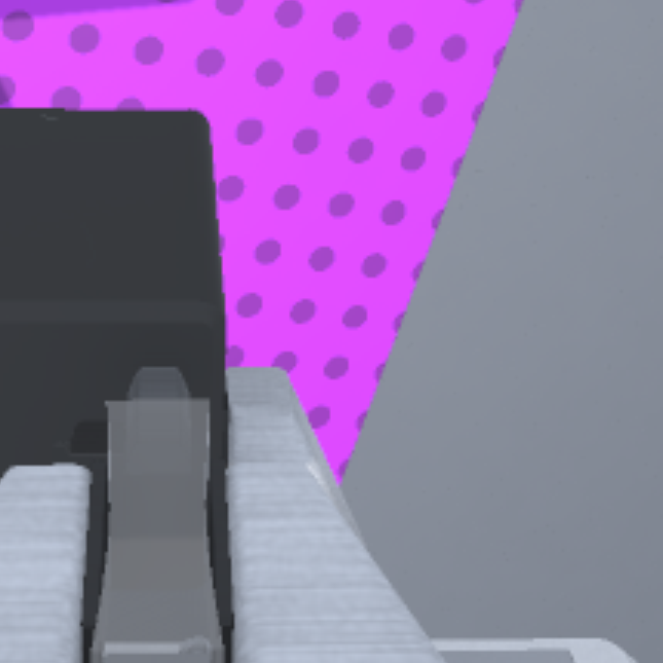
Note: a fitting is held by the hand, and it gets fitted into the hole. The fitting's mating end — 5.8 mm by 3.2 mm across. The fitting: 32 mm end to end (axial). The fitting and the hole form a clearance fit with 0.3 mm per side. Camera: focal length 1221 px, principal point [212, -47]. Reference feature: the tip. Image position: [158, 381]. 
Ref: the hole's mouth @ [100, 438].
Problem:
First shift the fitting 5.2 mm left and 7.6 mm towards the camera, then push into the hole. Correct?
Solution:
Not yet. That move goes the wrong way. Move the fitting 5.2 mm left and 7.6 mm away from the camera. Then slide it straight in.

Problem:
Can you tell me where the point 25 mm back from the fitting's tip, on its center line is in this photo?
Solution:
[157, 602]

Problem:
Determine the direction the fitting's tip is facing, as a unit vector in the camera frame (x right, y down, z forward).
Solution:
[-0.04, -0.32, 0.95]

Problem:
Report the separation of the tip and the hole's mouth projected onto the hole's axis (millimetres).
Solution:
1.2 mm

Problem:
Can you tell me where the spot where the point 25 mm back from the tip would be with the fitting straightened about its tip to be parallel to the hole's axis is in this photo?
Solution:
[157, 602]

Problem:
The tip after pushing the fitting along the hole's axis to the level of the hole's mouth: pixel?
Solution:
[158, 372]
